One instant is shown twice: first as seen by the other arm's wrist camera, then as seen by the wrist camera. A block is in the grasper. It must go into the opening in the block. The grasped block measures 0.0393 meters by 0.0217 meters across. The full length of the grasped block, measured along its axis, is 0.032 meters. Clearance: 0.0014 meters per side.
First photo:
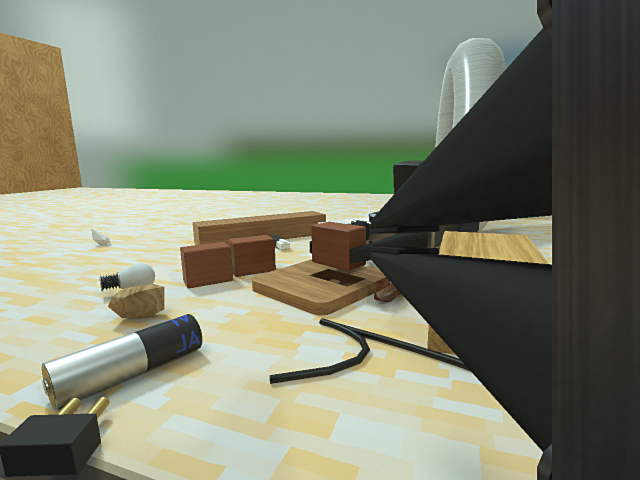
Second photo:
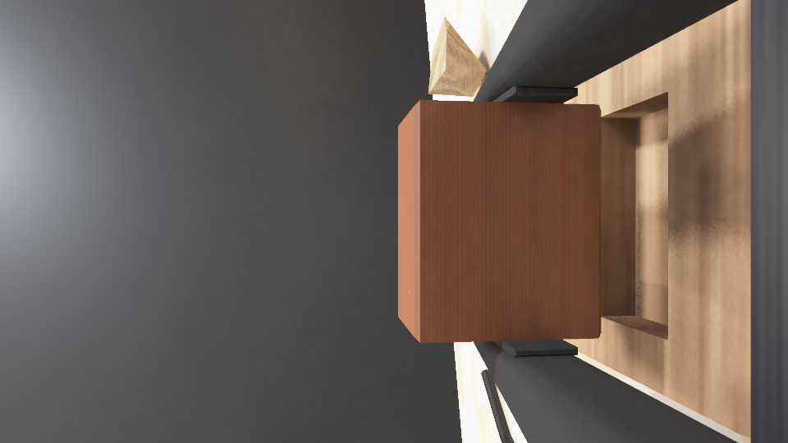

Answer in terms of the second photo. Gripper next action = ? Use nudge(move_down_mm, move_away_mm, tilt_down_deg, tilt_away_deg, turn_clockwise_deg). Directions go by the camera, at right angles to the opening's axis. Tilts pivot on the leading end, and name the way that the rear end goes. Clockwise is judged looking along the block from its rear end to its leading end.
nudge(-0.9, 0.9, 0, 0, 0)
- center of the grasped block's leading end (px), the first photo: (338, 264)
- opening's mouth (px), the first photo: (337, 277)
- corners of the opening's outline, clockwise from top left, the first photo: (308, 275), (328, 268), (366, 278), (347, 286)
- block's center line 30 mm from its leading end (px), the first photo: (338, 228)
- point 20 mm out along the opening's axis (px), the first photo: (336, 253)
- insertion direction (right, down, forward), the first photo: [0.02, 0.97, 0.22]
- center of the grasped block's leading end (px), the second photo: (575, 221)
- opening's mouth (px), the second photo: (629, 216)
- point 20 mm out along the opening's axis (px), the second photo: (528, 216)
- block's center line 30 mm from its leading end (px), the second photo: (416, 221)
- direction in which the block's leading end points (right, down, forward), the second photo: [0.99, 0.00, 0.12]
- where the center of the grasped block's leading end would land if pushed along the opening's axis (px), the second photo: (632, 221)
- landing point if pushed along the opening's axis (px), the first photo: (338, 277)
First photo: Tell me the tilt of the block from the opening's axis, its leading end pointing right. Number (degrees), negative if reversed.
-0.1
